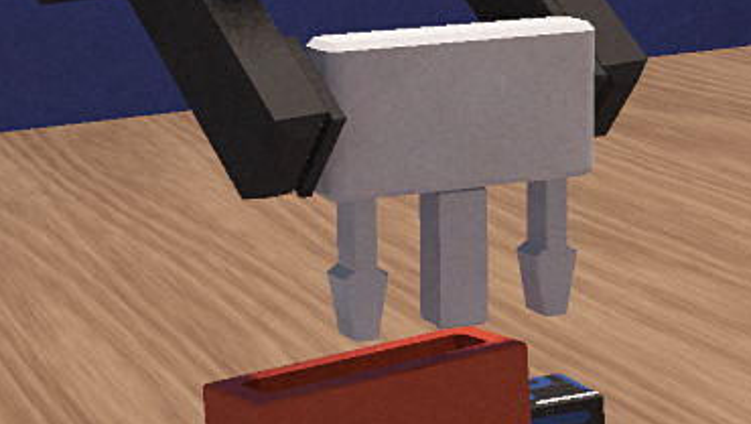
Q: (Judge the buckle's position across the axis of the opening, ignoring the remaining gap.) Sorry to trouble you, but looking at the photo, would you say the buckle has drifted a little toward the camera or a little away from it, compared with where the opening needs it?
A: toward
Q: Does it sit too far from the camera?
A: No.
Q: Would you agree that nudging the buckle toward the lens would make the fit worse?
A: Yes
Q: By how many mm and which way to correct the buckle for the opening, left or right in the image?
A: 12 mm left
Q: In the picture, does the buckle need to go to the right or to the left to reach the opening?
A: It needs to go to the left.
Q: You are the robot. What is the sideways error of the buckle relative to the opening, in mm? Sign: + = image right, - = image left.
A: +12 mm
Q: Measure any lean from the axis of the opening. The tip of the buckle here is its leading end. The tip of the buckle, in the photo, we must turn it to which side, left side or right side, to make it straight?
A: right
